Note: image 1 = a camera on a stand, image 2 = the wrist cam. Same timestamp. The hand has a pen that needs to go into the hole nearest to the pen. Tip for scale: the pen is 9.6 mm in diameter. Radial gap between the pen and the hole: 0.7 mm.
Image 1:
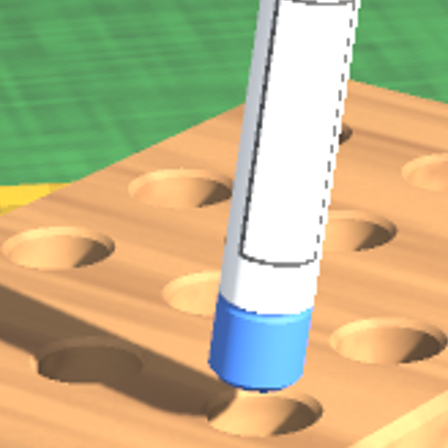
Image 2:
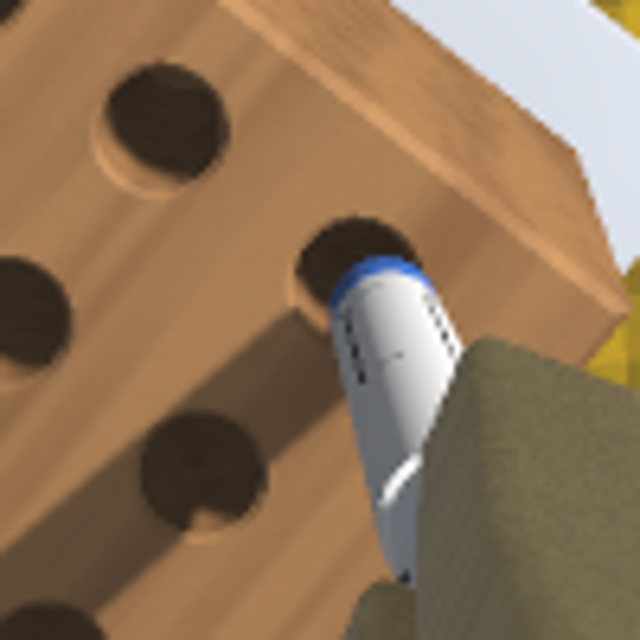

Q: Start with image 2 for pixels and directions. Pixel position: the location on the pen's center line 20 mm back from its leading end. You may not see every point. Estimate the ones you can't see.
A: (398, 356)
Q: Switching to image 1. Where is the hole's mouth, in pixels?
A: (261, 411)
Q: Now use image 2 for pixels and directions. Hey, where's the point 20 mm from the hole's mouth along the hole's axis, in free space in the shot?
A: (355, 359)
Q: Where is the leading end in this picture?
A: (382, 311)
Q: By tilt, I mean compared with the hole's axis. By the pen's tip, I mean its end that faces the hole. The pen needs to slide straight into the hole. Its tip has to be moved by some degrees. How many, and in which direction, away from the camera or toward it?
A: 7.7 degrees, toward the camera.
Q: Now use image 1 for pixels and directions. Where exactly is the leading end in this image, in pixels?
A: (254, 375)
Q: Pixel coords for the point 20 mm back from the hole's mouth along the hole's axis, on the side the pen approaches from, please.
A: (261, 226)
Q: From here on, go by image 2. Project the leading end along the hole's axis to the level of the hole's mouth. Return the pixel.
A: (382, 293)
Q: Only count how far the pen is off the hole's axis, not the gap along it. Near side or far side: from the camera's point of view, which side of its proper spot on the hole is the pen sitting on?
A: Far side
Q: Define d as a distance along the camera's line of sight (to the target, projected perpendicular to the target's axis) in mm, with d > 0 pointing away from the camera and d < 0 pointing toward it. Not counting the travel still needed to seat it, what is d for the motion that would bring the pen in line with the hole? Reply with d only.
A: -0.9
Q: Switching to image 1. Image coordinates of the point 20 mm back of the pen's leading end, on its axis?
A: (281, 194)
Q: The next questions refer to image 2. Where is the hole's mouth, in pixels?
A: (354, 284)
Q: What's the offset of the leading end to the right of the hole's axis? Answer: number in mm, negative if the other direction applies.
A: +2.4
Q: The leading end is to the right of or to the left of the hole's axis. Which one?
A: right
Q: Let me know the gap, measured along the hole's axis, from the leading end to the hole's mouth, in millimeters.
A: 5.0 mm
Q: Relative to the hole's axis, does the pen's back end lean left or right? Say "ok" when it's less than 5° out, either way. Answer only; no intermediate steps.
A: ok
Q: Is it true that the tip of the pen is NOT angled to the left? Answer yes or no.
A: no
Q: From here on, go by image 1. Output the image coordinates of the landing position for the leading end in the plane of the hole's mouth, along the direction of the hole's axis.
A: (254, 421)
